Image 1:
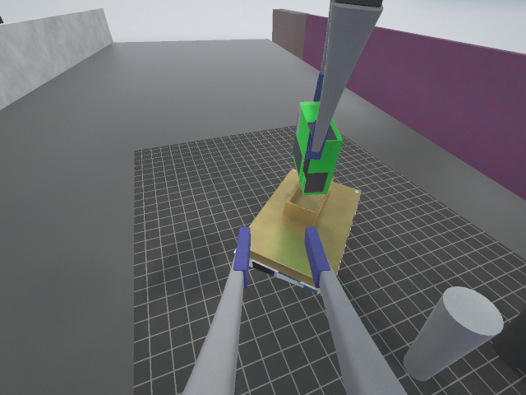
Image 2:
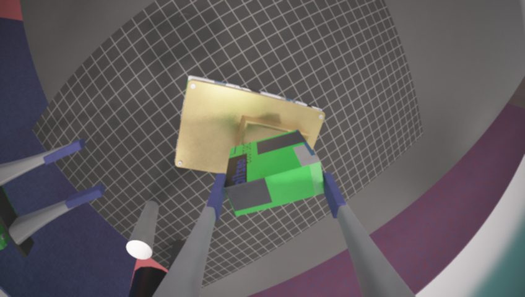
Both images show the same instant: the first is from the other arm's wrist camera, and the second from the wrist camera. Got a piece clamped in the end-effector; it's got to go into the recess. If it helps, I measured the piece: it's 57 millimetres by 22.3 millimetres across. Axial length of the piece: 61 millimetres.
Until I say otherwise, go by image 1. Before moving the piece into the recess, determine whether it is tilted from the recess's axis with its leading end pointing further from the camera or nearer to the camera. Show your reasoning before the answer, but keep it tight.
If it were straight, the piece would be seen about 57° from end-on
It's seen about 48° from end-on
Its tail end leans 57 - 48 = 9° nearer to the camera, so its leading end points further from the camera
Answer: Further

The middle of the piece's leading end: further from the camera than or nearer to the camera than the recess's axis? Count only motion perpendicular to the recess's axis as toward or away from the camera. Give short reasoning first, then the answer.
Image 1: leading end at (308, 173), recess at (311, 188)
Image 2: leading end at (267, 150), recess at (275, 144)
Let g be the gap along the axis, d the offset away from image 1's camera, and s the offset to the right in image 1
s ≈ -6.5 mm
In image 1 it looks 13.8 mm out along the axis: 0.8 g + 0.59 d + 0.01 s = 13.8
In image 2 it looks -8.0 mm across the axis (right is positive): 0.78 d - 0.62 s = -8.0
Solving: g = 28.7 mm, d = -15.4 mm
Answer: Nearer

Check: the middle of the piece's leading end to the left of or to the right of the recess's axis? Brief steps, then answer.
Leading end at (308, 173), recess at (311, 188)
Gap along the axis ≈ 28.5 mm
Pushed straight in, it lands at (303, 195)
Its miss has a component of 6.1 px to the left
Scale that way ≈ 0.94 px/mm
Offset = 6.1 / 0.94 = 6.5 mm
Answer: Left

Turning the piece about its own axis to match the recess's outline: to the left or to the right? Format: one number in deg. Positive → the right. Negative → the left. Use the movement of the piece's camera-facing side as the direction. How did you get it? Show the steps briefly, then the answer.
Across its leading end, its midline runs from (298, 174) to (318, 173)
Matched to the recess, that would run from (298, 170) to (318, 177)
So it's rolled about 31° to the right
Answer: -31

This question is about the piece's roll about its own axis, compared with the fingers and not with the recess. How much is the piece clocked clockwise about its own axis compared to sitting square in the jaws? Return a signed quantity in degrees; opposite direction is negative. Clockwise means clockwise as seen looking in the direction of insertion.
-15
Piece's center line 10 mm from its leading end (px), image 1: (310, 166)
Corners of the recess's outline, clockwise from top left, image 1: (308, 171), (330, 178), (314, 209), (289, 200)
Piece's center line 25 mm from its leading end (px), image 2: (270, 164)
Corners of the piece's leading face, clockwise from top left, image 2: (232, 148), (297, 130), (302, 152), (239, 169)
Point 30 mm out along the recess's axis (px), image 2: (284, 158)
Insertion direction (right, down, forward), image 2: [-0.22, -0.41, 0.88]
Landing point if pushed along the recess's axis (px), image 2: (260, 137)

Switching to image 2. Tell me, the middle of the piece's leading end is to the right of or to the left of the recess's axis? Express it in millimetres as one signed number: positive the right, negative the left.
-14.5

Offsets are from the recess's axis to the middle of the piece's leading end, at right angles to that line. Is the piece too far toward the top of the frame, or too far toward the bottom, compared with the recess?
Too far toward the top

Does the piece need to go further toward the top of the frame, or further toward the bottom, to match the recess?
Further toward the bottom
